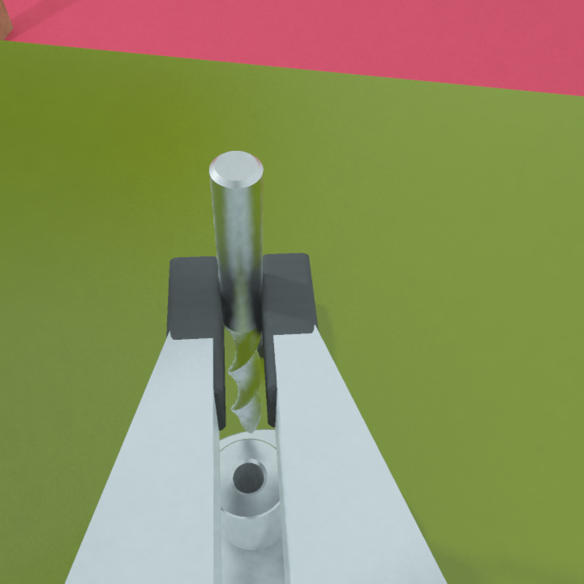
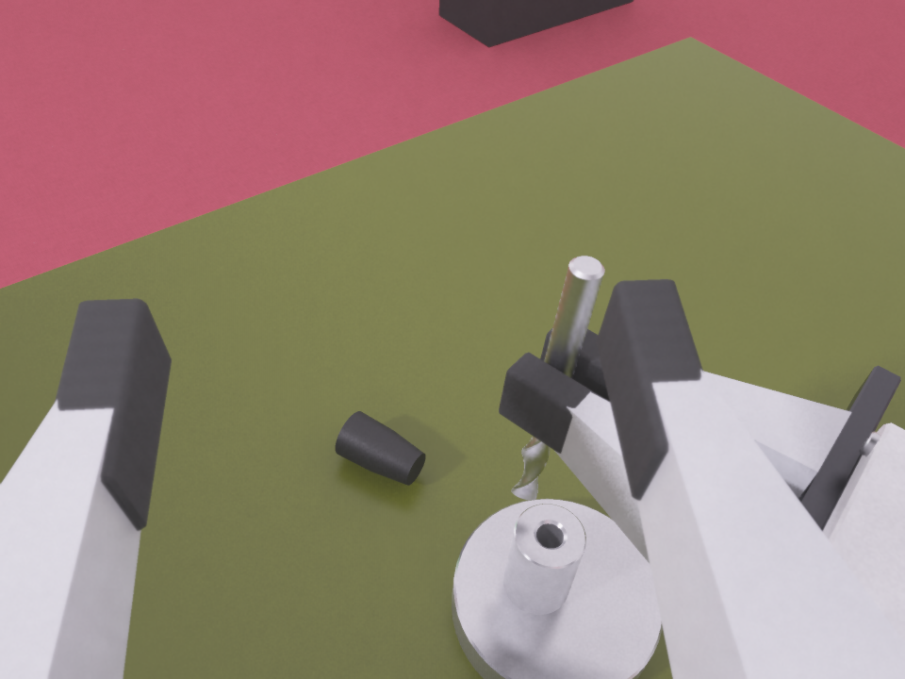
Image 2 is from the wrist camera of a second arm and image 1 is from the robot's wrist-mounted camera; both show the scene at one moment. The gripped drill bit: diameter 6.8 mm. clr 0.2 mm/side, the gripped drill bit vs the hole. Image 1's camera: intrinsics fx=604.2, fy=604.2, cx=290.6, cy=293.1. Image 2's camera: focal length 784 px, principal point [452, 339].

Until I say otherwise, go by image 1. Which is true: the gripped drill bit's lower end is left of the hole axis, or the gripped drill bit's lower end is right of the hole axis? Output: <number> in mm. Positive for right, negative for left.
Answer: +1.4
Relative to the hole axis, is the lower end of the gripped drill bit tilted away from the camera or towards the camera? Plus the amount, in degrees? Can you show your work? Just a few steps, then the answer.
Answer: Lower end at [246, 420]
50 mm back along its center line: [241, 292]
If it were straight, that would be at [230, 289]
The difference has a component of 4.5 px towards the camera
At about 4.91 px/mm, that's 4.5 / 4.91 = 0.9 mm
Its top leans asin(0.9 / 50) = 1° that way, so its lower end points away from the camera
So: 1° away
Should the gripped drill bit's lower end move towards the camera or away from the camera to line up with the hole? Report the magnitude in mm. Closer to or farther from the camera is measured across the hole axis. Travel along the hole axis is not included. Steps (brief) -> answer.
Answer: Image 1: lower end at [246, 420], hole at [248, 476]
Image 2: lower end at [523, 494], hole at [550, 534]
Let g be the gap along the axis, d the offset away from image 1's camera, and s the offset to the right in image 1
s ≈ 1.4 mm
In image 1 it looks 12.3 mm out along the axis: 0.34 g + 0.94 d - 0.01 s = 12.3
In image 2 it looks 7.6 mm out along the axis: 0.52 g + 0.21 d + 0.83 s = 7.6
Solving: g = 8.3 mm, d = 10.1 mm
So: 10.1 mm towards
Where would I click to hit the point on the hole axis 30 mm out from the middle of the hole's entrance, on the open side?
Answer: [240, 421]
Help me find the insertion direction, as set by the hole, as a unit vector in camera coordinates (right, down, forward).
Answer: [-0.01, 0.59, 0.80]
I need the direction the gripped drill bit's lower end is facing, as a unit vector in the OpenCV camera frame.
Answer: [-0.04, 0.58, 0.81]
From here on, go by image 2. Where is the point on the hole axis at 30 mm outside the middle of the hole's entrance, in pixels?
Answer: [569, 469]
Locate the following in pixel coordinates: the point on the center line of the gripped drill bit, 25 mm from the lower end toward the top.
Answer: [540, 434]
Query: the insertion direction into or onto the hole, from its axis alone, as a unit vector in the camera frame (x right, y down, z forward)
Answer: [-0.06, 0.69, 0.73]
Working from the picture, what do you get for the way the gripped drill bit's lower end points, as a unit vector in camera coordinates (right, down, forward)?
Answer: [-0.09, 0.70, 0.71]
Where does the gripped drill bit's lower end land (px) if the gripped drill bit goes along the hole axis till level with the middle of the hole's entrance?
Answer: [519, 511]
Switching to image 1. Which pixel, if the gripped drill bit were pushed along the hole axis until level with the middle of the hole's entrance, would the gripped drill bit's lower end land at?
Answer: [248, 435]
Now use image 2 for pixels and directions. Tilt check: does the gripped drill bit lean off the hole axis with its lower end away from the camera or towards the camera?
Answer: towards
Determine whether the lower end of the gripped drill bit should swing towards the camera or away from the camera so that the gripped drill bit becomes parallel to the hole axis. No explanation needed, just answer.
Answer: away
